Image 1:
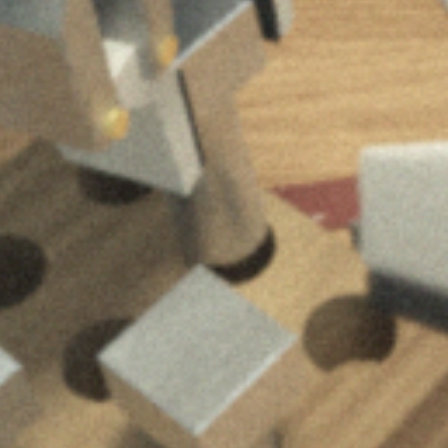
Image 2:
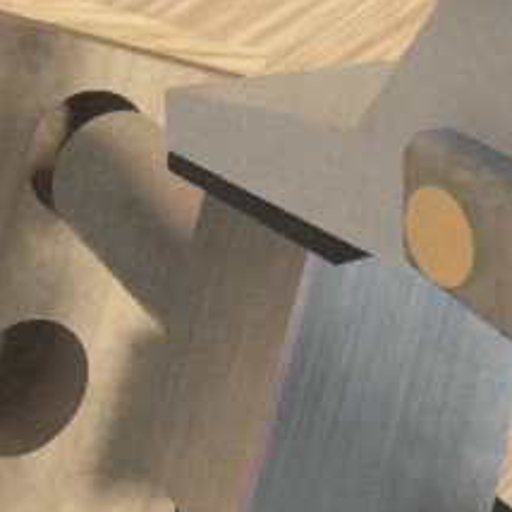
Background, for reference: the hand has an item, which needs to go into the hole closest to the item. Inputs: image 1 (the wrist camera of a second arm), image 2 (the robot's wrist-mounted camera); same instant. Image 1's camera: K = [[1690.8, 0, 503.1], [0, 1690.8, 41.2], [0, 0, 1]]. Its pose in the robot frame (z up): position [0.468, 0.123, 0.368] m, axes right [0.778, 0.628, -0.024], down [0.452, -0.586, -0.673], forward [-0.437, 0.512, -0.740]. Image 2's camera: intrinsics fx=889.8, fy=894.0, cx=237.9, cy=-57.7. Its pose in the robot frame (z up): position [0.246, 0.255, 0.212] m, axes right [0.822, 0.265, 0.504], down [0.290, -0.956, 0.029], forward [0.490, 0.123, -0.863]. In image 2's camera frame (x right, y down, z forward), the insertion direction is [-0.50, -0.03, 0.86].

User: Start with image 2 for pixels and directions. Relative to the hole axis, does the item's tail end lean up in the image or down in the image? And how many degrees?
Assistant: down, 1°

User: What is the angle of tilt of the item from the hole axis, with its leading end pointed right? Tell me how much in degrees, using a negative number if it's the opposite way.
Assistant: 3

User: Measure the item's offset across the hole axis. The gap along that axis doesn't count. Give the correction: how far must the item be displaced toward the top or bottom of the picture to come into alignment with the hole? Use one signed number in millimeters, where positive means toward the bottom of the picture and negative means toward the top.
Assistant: -1 mm
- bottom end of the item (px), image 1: (223,227)
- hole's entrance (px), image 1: (230,248)
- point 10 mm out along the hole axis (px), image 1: (222,218)
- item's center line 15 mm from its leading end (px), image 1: (208,179)
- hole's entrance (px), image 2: (91,155)
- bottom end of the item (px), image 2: (117,176)
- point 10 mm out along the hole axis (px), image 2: (119,173)
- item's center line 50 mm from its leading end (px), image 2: (324,341)
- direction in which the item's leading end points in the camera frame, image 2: [-0.46, -0.04, 0.88]
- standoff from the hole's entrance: 8 mm
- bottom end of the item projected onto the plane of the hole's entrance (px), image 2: (93,161)
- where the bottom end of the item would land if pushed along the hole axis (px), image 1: (229,252)
